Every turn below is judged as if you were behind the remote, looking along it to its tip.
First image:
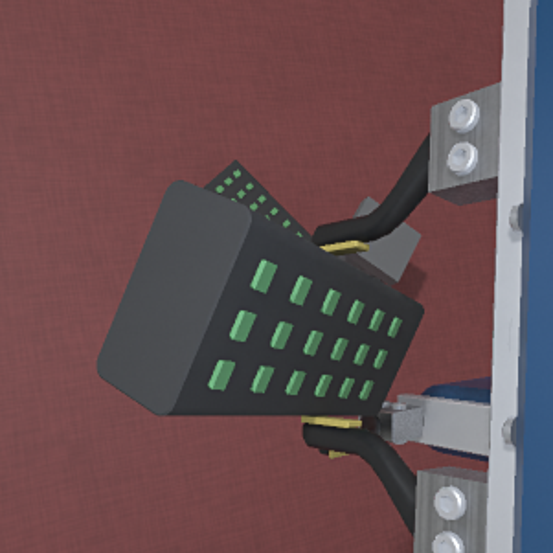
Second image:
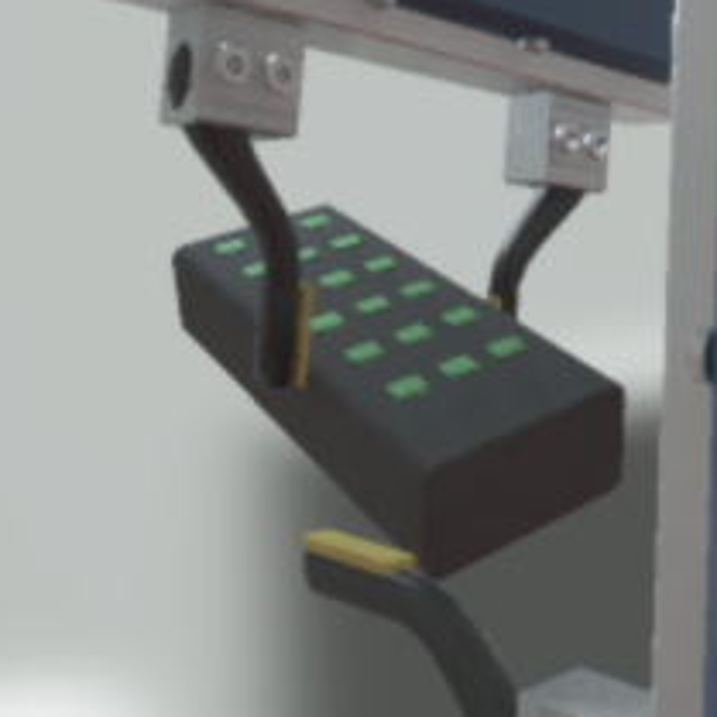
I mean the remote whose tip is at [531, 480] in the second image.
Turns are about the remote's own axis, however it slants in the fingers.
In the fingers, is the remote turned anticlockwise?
no
